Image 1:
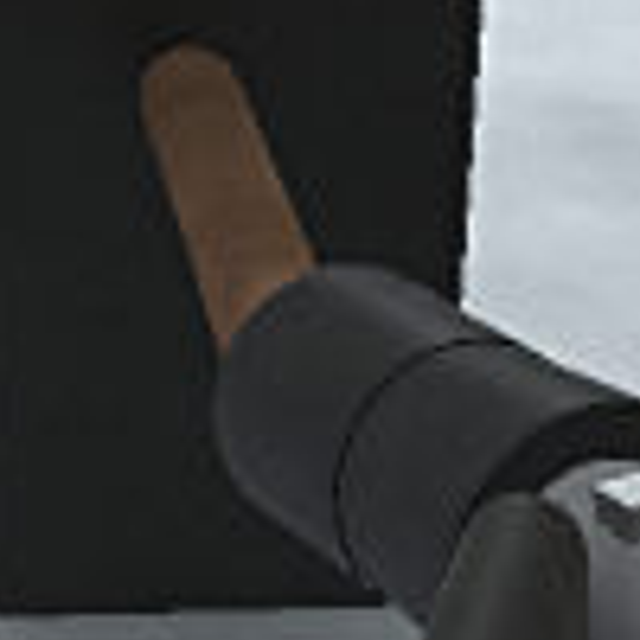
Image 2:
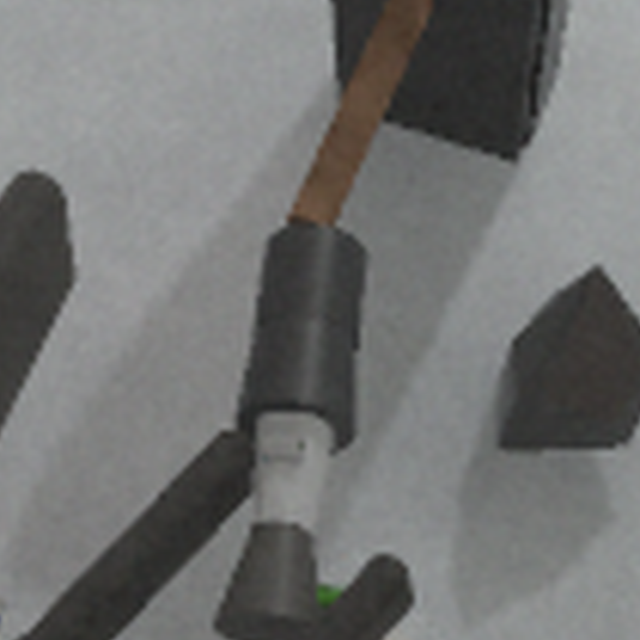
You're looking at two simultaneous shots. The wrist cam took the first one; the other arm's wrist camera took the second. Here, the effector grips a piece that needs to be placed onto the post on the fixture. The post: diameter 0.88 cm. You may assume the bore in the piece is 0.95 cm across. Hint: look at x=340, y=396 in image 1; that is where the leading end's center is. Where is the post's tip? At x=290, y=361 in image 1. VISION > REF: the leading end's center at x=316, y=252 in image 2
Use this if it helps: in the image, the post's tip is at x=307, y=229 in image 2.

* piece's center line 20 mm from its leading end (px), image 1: x=473, y=483
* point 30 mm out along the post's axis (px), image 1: x=363, y=556
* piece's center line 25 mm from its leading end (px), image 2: x=301, y=371
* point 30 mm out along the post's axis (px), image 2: x=244, y=371
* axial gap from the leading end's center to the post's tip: 3.2 mm
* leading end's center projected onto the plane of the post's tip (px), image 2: x=323, y=237
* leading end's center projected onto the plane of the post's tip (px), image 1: x=332, y=377

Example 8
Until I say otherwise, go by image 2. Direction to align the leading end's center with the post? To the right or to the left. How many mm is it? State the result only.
3.3 mm left

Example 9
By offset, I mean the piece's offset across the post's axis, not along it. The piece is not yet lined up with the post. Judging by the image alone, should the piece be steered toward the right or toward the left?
Toward the left

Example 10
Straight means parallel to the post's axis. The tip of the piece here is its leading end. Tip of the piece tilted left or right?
Left

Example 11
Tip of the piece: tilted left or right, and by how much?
Left by 14°

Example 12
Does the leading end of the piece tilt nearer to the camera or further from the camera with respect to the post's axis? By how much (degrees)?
11 degrees further

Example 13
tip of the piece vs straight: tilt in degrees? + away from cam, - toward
+11°
